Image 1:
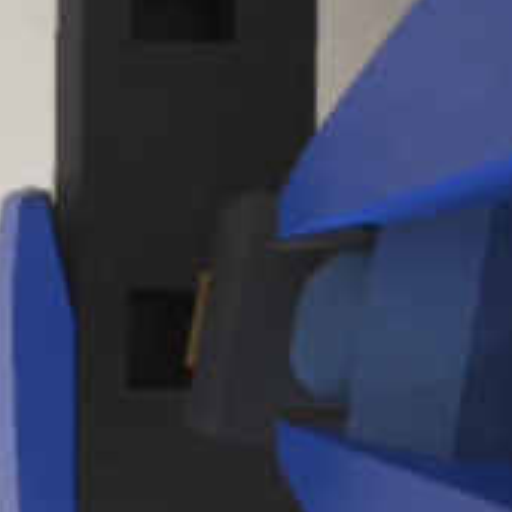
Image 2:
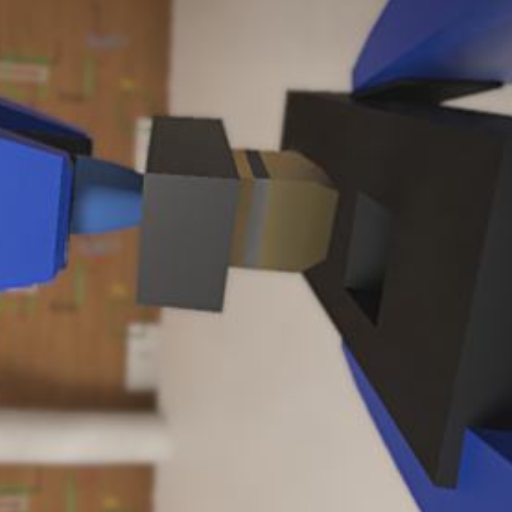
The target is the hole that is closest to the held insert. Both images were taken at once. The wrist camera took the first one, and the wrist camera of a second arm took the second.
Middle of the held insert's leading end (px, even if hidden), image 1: (231,326)
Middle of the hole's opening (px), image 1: (180,338)
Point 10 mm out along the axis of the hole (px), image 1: (209,340)
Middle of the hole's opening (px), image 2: (366,254)
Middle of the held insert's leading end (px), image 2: (324,212)
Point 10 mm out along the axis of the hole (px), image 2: (280,247)
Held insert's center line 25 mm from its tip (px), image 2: (122,196)
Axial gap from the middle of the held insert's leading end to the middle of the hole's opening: 5.1 mm
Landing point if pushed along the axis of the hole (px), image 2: (368,215)
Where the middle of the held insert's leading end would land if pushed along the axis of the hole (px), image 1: (216,326)
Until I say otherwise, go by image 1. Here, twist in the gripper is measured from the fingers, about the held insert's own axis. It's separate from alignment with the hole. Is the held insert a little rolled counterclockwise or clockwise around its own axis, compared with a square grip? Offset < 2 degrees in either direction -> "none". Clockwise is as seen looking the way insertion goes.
Clockwise
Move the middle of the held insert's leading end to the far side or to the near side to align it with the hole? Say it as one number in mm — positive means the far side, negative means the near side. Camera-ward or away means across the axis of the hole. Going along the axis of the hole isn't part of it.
-4.5
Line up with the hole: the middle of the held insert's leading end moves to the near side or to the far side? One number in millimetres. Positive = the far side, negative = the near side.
-4.5
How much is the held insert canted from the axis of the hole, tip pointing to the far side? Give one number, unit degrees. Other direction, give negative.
0
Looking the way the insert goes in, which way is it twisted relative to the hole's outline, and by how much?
Clockwise, 9°
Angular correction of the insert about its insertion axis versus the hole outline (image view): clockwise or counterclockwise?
counterclockwise
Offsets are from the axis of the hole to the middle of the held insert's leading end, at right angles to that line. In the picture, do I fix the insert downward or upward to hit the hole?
Fix it downward in the picture.
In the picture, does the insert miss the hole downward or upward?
It misses upward in the picture.
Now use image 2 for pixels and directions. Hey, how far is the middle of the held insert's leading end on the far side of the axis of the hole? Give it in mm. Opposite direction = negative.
0.5
